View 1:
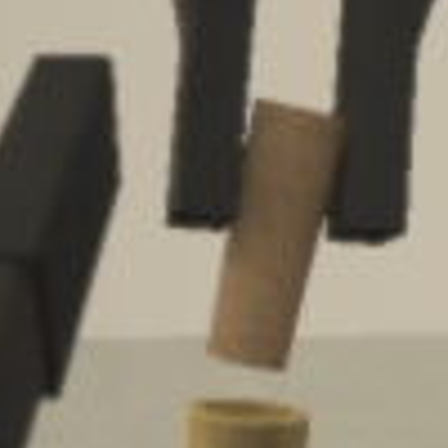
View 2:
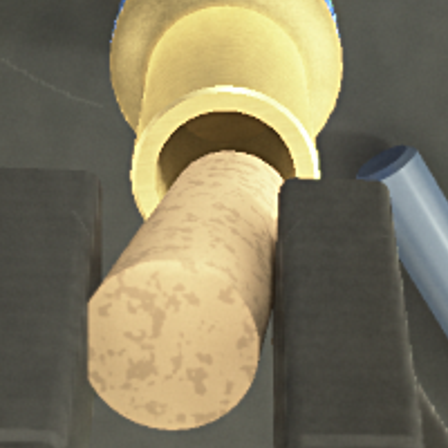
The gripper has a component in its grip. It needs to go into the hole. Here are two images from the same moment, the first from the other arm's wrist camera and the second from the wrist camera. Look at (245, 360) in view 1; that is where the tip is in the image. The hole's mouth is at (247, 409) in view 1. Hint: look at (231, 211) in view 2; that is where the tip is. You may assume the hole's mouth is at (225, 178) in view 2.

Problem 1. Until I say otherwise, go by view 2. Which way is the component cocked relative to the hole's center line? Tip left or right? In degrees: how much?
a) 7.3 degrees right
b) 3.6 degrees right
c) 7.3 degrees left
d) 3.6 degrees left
a
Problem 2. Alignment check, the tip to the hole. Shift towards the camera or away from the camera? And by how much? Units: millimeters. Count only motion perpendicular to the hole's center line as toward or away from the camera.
1 mm towards
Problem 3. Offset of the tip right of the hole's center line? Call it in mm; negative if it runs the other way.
0
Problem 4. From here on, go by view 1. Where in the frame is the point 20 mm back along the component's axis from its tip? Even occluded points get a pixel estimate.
(279, 207)
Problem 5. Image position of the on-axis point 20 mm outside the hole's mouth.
(259, 253)
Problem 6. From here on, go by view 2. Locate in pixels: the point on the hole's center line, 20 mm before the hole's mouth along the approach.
(224, 252)
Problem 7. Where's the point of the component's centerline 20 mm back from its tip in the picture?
(196, 286)
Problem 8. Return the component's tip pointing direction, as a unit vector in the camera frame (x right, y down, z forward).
[0.00, -0.31, 0.95]
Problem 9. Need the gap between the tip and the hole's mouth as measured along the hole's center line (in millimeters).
6
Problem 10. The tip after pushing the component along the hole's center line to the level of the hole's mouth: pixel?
(231, 190)
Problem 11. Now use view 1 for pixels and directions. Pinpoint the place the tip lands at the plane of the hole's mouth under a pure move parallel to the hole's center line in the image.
(242, 407)
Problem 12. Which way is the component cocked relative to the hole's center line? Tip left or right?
Left
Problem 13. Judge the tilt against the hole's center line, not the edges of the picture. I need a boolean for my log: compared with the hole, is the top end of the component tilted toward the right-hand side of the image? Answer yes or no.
yes
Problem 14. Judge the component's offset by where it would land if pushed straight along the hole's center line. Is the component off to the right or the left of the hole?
It's off to the left.
